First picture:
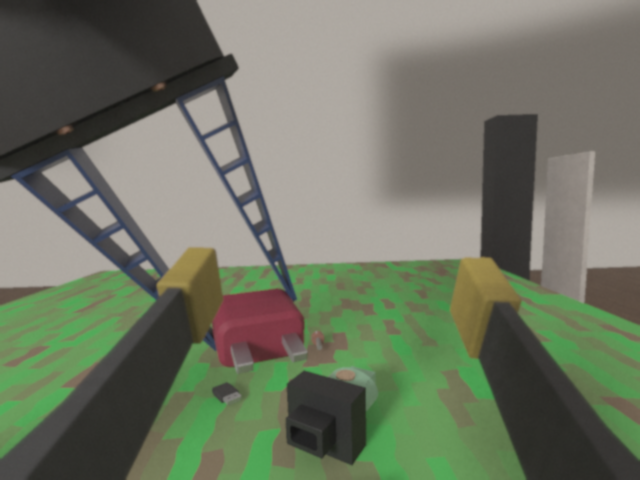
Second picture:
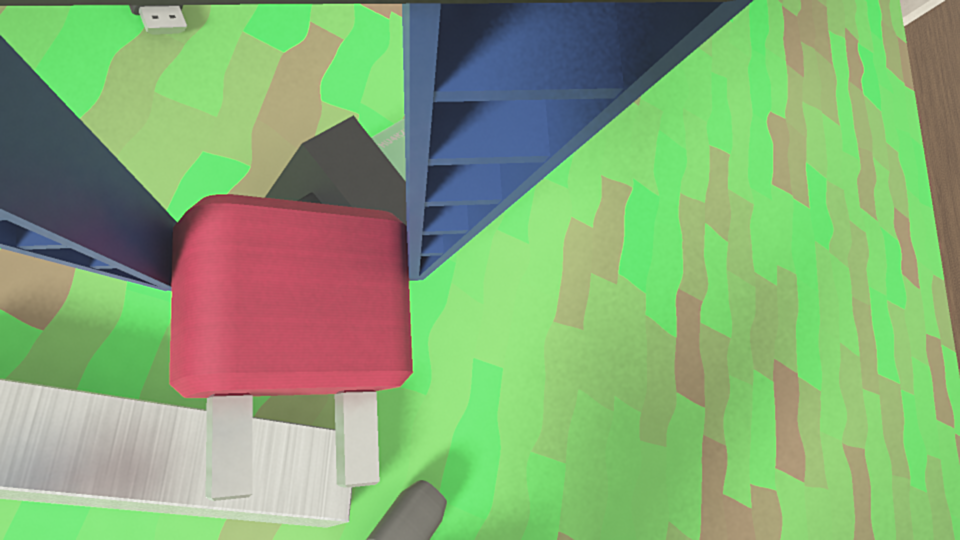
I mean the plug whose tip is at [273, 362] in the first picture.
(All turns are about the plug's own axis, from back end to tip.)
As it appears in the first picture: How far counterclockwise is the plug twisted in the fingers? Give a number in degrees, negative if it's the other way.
-27

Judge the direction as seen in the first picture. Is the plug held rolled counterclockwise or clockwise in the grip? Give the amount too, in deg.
clockwise, 27°
